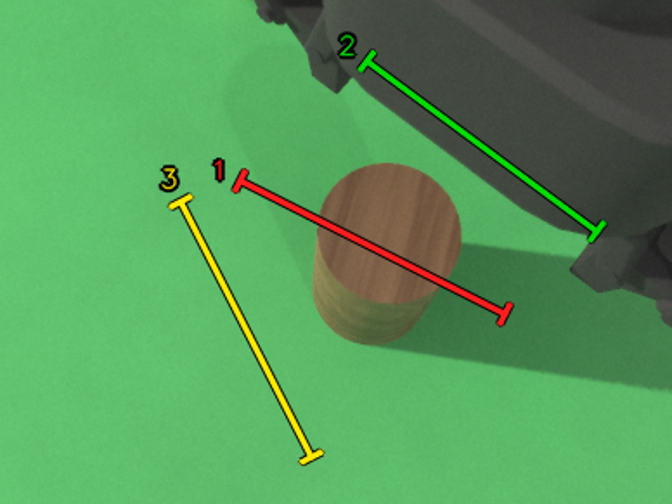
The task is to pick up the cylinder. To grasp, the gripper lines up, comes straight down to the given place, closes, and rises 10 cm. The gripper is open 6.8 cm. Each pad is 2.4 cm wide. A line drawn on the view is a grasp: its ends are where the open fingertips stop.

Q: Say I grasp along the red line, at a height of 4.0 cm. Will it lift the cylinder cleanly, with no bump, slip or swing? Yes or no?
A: Yes
